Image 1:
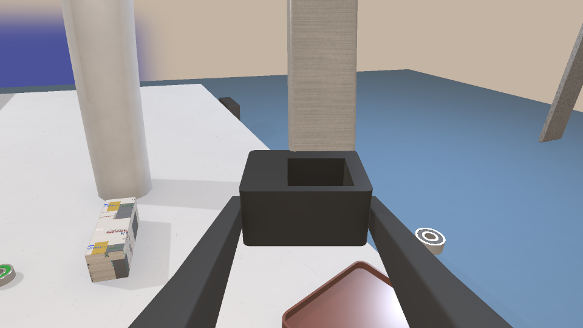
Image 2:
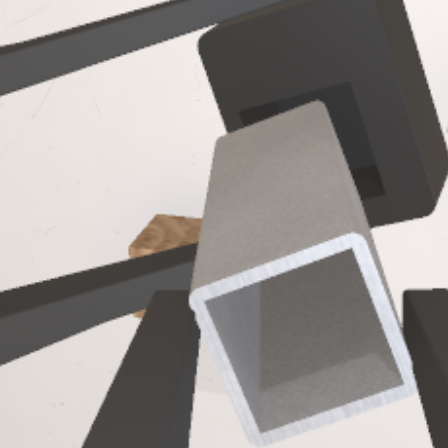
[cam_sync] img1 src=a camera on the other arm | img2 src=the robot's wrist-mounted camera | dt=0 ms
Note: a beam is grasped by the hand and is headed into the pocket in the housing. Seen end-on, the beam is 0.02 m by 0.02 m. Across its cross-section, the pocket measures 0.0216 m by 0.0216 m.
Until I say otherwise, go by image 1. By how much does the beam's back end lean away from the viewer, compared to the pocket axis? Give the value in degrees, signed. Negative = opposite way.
18
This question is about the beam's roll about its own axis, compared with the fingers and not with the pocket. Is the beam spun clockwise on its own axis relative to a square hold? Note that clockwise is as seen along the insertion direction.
No
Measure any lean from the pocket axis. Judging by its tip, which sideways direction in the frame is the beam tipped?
Right
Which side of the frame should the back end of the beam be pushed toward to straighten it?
Right
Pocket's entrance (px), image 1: [318, 170]
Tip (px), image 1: [319, 148]
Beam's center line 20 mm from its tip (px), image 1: [319, 86]
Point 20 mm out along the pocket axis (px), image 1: [320, 115]
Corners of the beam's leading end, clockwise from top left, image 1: [288, 146], [343, 145], [356, 150], [290, 151]
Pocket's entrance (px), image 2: [311, 152]
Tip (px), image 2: [287, 171]
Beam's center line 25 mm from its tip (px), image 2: [292, 213]
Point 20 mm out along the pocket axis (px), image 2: [281, 192]
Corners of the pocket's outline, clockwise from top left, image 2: [238, 110], [350, 81], [386, 194], [275, 218]
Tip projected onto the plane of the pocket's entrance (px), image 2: [301, 154]
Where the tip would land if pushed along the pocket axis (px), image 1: [318, 173]
